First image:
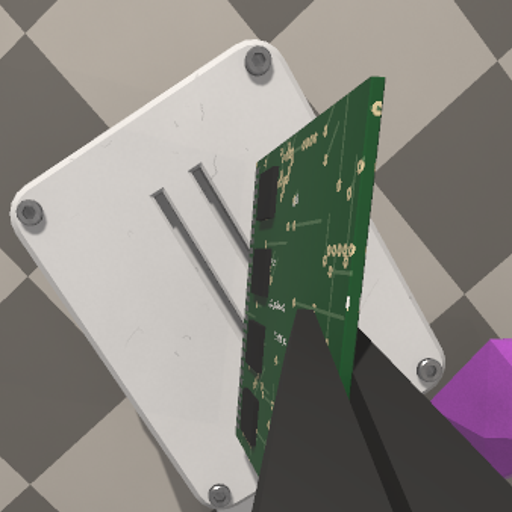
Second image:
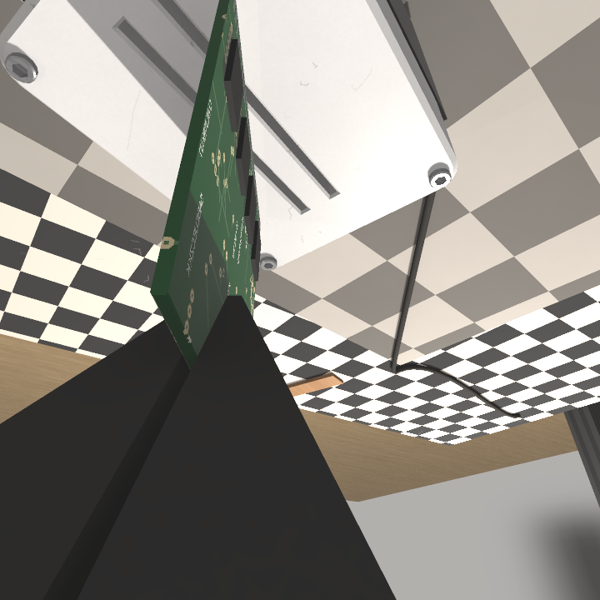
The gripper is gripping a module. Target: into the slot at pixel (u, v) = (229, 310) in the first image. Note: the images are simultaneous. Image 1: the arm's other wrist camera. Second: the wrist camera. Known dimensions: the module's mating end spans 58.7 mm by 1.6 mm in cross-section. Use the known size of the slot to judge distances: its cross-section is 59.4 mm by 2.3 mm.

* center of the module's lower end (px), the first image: (248, 304)
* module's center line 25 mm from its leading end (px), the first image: (275, 316)
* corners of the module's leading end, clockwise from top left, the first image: (255, 167), (263, 168), (242, 430), (235, 430)
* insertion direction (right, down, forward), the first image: [-0.04, -0.21, 0.98]
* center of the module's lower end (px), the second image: (247, 133)
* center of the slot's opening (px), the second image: (262, 113)
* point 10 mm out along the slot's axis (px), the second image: (261, 141)
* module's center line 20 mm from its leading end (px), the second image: (239, 198)
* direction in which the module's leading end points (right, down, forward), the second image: [0.01, -0.84, 0.54]
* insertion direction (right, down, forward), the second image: [-0.03, -0.83, 0.56]
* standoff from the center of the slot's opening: 4 mm
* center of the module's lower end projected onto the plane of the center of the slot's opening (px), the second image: (247, 122)
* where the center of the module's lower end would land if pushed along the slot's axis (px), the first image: (246, 302)

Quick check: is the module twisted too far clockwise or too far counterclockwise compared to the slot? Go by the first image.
clockwise

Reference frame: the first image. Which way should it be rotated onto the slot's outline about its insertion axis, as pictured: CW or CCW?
CCW

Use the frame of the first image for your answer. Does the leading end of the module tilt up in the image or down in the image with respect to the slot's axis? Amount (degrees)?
1 degree down

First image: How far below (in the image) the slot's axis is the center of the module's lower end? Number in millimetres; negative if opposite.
-2

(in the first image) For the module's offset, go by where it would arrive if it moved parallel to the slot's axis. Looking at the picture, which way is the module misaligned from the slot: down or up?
Up

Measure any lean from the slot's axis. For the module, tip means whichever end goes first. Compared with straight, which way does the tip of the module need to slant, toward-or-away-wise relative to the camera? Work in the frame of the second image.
Away from the camera

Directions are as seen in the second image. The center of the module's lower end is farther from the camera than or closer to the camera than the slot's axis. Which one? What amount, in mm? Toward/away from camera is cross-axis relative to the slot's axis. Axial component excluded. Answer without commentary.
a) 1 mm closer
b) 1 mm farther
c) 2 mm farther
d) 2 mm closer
c
